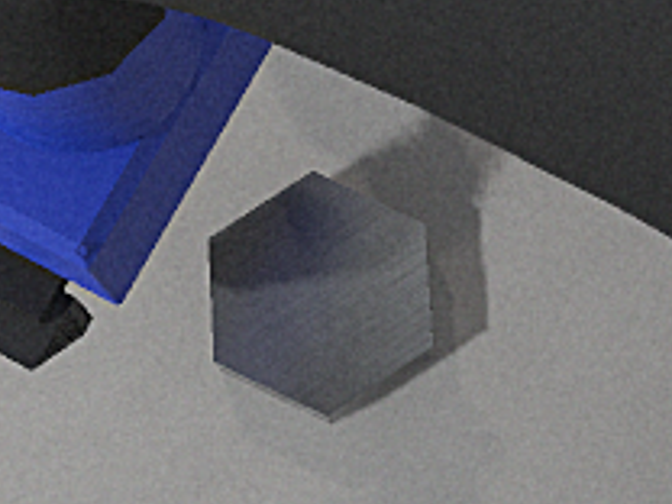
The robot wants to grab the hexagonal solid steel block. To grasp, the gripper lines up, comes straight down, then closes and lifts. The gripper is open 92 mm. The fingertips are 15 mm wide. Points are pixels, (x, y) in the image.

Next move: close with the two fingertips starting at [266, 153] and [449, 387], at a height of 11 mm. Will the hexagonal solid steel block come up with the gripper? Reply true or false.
true
